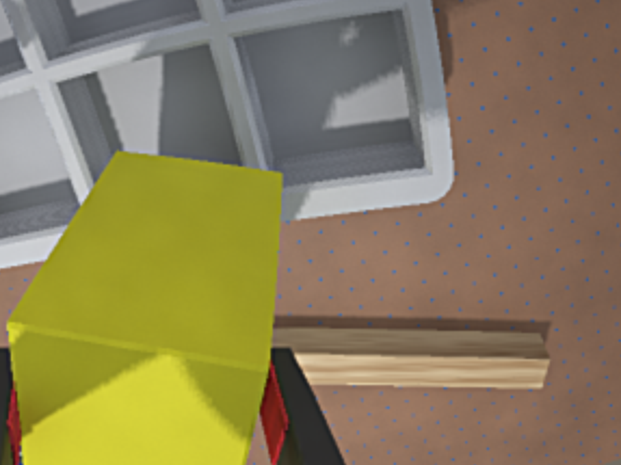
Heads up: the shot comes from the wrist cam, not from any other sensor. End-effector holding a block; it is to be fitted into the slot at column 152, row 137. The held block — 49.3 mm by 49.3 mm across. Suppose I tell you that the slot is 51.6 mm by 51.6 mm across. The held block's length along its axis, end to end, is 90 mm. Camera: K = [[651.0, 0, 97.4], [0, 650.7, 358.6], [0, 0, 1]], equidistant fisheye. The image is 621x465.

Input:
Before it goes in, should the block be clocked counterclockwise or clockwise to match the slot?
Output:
counterclockwise
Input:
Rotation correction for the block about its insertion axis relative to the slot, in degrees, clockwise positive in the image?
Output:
-20
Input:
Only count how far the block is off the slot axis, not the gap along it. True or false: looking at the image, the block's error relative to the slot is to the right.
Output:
True
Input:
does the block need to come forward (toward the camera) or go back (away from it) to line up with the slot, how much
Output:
forward, 16.5 mm
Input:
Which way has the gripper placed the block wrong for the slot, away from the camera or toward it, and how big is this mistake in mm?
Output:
Away from the camera, 16.5 mm.
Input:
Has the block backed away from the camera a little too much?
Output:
Yes
